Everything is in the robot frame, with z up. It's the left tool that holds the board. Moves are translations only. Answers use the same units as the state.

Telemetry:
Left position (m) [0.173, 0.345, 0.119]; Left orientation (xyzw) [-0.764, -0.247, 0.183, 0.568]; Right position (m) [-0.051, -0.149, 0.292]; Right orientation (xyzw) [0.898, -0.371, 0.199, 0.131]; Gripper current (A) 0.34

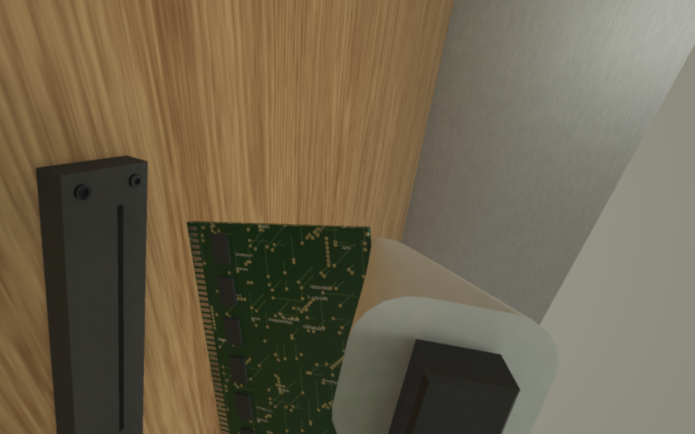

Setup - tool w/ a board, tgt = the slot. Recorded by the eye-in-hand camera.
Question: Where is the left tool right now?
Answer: [0.173, 0.345, 0.119]
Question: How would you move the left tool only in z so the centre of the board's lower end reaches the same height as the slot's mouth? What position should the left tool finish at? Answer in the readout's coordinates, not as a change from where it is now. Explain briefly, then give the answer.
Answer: Now at [0.173, 0.345, 0.119]
Move by [0.000, 0.000, -0.032]
x: 0.173 + 0.000 = 0.173
y: 0.345 + 0.000 = 0.345
z: 0.119 - 0.032 = 0.087
So: [0.173, 0.345, 0.087]
